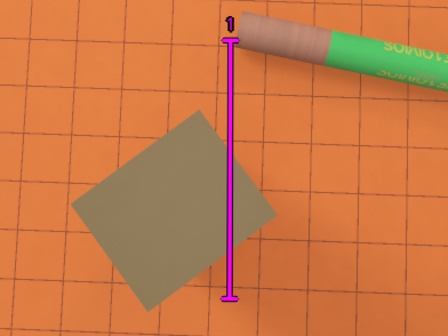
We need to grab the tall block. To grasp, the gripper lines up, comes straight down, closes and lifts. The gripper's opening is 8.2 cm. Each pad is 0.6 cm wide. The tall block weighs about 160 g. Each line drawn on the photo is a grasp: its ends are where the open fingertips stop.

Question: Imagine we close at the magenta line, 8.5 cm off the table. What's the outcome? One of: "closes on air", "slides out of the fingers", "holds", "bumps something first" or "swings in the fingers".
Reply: slides out of the fingers
